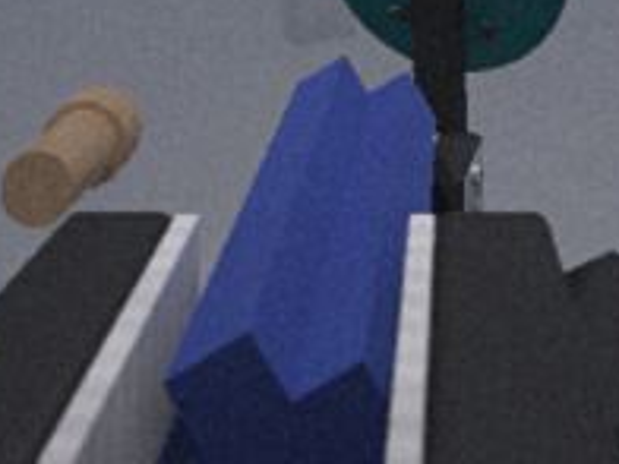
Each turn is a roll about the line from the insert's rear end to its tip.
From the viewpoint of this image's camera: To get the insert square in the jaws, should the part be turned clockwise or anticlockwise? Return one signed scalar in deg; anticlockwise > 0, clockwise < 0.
-30.8

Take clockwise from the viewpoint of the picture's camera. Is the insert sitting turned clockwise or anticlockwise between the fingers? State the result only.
Anticlockwise
